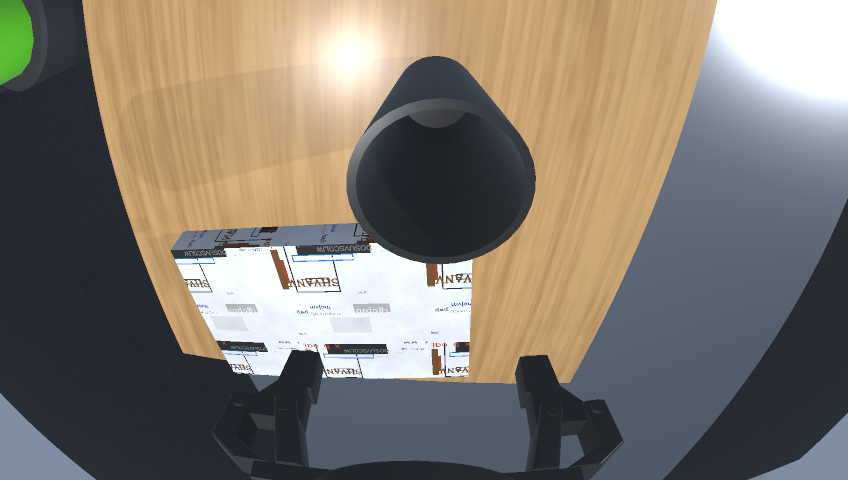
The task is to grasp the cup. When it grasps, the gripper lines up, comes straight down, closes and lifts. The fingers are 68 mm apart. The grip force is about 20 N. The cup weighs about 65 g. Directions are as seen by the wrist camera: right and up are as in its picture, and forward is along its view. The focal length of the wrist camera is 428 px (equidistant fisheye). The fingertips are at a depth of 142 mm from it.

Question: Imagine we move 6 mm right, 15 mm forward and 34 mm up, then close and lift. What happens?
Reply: The fingers miss it, and close on air.
